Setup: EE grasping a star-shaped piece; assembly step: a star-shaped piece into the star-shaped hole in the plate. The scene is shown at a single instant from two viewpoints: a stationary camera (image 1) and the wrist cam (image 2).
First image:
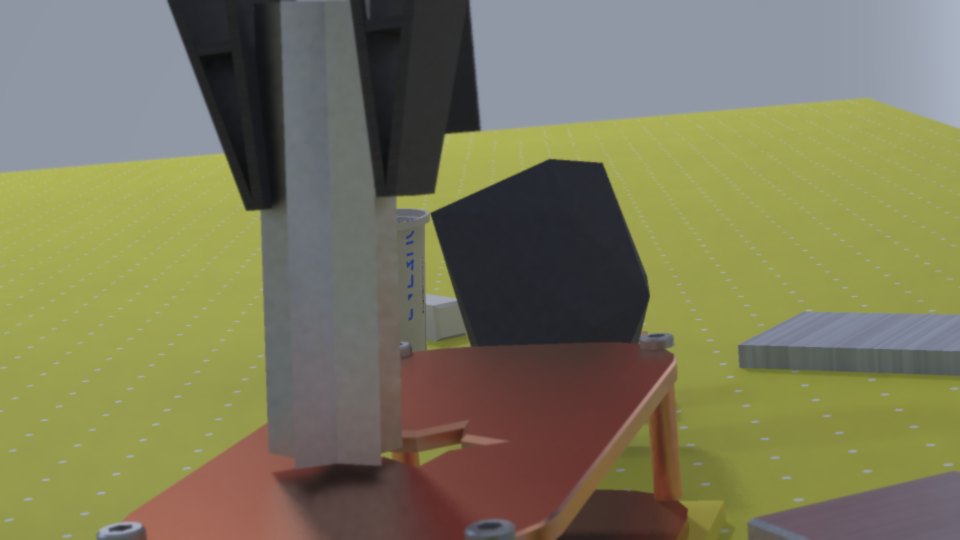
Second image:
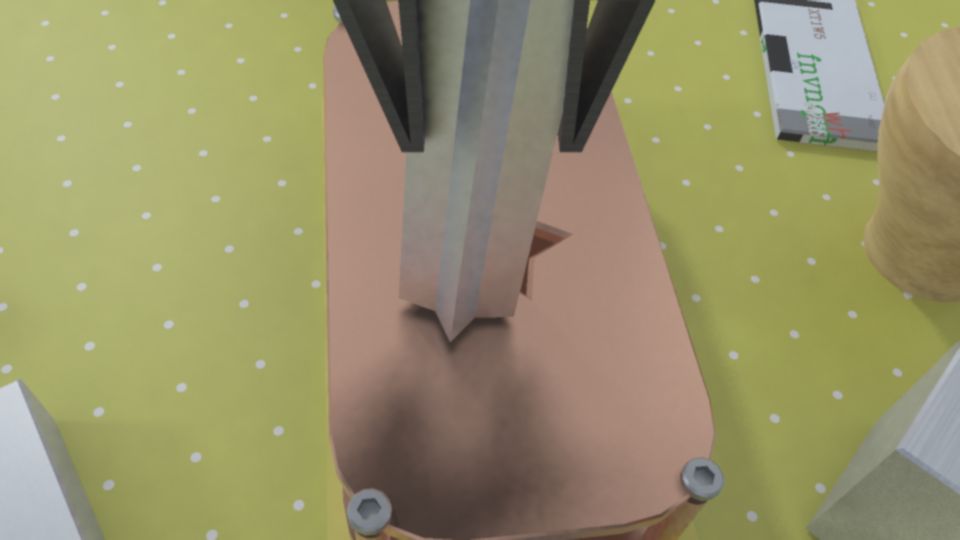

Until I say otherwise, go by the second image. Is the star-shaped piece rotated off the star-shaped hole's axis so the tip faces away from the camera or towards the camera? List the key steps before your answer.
If it were straight, the star-shaped piece would be seen about 35° from end-on
It's seen about 38° from end-on
Its back end leans 38 - 35 = 3° away from the camera, so its tip points towards the camera
Final answer: Towards
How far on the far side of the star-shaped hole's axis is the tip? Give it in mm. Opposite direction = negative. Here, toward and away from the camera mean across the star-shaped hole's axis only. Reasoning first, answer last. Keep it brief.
The second image: tip at (458, 292), star-shaped hole at (495, 238)
The first image: tip at (336, 454), star-shaped hole at (416, 443)
Let g be the gap along the axis, d the offset away from the second image's camera, and s the offset to the right in the second image
s ≈ -5.3 mm
In the second image it looks -9.6 mm out along the axis: 0.63 g + 0.78 d + 0.02 s = -9.6
In the first image it looks -0.6 mm out along the axis: 0.97 g + 0.2 d - 0.12 s = -0.6
Solving: g = 1.5 mm, d = -13.4 mm
Final answer: -13.4
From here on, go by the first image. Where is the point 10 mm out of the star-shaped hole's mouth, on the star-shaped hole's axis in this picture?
(409, 376)
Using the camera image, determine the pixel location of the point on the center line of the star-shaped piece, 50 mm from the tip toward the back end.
(326, 98)
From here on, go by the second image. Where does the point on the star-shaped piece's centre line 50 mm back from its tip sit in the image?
(496, 34)
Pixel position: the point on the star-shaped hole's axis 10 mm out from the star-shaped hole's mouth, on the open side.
(499, 201)
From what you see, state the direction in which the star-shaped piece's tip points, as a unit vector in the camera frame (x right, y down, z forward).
[-0.11, 0.63, 0.77]
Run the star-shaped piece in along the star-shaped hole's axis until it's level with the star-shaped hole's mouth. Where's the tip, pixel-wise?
(458, 298)
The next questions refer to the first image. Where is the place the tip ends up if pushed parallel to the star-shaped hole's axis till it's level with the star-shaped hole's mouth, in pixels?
(337, 465)
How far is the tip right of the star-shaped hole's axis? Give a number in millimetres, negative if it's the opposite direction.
-11.5
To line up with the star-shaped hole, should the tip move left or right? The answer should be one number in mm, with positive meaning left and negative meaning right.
-11.5
